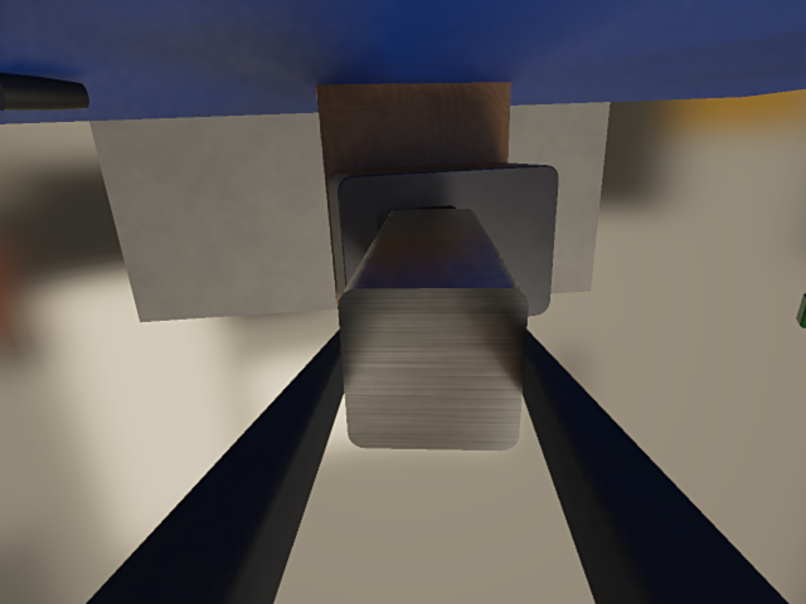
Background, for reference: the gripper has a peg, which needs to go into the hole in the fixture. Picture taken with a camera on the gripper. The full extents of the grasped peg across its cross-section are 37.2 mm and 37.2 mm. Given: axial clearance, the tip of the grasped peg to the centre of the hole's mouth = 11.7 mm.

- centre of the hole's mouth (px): (419, 248)
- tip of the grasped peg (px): (431, 252)
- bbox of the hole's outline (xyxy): [376, 204, 457, 291]
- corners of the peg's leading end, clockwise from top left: (387, 210), (475, 208), (473, 292), (390, 292)
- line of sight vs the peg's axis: 13°
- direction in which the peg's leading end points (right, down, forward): [0.06, -0.33, 0.94]
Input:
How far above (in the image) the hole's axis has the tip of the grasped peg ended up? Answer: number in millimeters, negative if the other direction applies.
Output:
0.7
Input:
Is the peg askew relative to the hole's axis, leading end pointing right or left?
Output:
right
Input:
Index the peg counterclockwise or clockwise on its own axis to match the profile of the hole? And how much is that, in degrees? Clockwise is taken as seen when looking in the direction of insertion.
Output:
1° counterclockwise
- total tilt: 17°
